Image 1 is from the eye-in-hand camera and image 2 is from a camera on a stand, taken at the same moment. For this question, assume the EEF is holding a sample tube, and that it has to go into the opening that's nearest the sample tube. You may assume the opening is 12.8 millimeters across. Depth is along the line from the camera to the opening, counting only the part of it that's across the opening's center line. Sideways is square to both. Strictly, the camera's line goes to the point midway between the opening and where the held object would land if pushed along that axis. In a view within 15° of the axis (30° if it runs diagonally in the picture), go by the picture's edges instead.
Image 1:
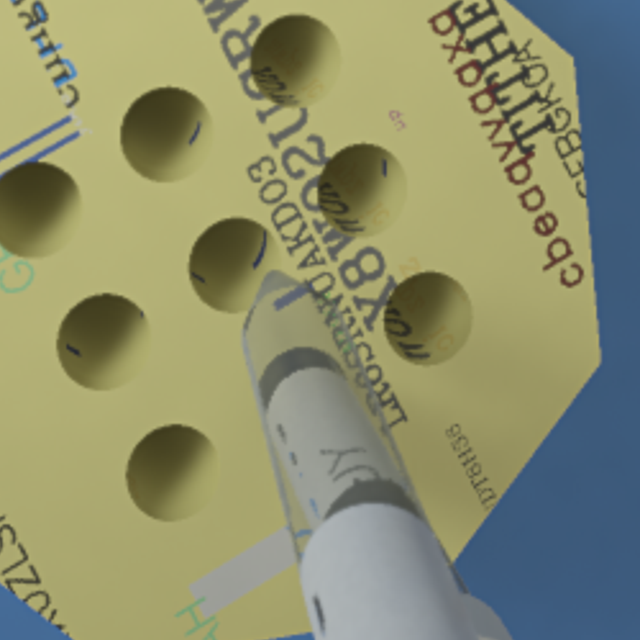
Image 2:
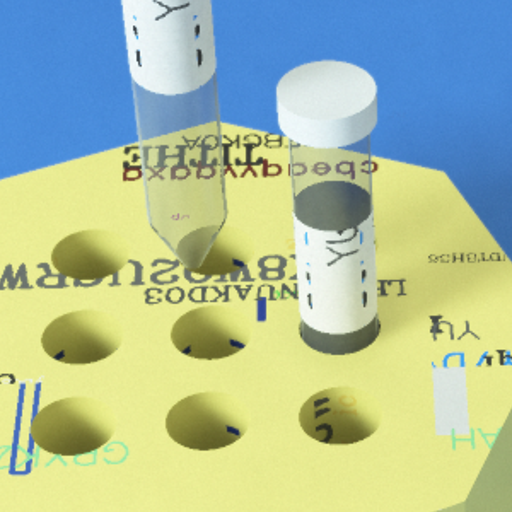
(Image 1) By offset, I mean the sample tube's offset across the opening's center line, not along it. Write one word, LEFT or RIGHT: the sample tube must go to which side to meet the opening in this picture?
LEFT
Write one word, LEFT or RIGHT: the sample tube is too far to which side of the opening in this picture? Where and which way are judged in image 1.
RIGHT
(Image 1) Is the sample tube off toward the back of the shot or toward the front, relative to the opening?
Toward the front
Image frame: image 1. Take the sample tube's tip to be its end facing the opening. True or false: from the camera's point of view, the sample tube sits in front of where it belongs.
True
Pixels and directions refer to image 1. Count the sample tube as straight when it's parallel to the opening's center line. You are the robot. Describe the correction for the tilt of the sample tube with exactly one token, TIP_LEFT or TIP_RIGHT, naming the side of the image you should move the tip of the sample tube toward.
TIP_LEFT
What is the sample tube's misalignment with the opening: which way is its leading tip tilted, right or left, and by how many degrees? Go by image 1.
Right, 7 degrees
